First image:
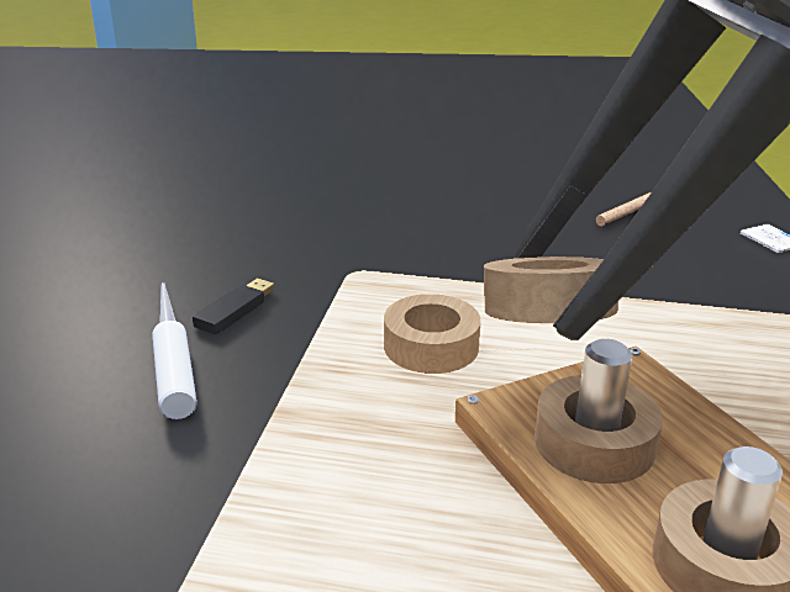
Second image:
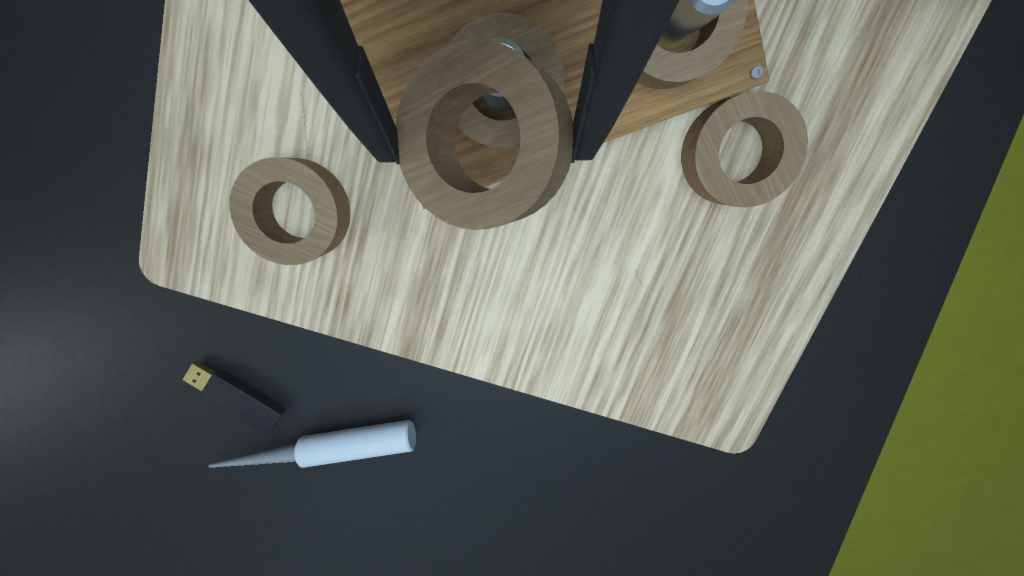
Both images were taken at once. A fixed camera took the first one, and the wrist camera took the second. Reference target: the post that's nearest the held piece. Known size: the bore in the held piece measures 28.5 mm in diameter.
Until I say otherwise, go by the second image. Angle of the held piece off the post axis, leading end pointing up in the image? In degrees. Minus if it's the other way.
0

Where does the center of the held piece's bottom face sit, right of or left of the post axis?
Left

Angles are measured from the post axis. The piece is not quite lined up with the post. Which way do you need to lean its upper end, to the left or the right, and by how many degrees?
To the right, 21°

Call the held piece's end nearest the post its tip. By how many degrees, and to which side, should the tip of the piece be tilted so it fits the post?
21° to the left

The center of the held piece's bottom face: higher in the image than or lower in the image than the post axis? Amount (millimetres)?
Lower, 25.1 mm

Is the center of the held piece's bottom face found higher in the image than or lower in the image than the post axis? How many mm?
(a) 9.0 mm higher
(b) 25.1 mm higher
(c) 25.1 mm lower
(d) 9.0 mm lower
c

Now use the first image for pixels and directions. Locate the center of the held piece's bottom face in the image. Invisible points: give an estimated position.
[550, 311]

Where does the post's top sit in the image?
[609, 348]

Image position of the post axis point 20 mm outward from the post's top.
[616, 303]

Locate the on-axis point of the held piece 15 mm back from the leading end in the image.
[550, 271]

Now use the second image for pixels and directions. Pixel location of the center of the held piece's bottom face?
[496, 142]

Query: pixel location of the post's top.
[499, 66]

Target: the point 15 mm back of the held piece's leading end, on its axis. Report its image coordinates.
[475, 140]

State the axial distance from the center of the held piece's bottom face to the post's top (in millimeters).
17.7 mm

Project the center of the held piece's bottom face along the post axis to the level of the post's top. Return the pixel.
[498, 145]

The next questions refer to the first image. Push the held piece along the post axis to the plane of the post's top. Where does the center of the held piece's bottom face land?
[545, 350]

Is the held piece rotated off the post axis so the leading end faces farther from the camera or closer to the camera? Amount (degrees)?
Closer, 19°

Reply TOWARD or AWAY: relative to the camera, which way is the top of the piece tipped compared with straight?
AWAY

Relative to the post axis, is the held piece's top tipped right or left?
Left

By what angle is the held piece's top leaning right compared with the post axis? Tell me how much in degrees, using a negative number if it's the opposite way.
-7
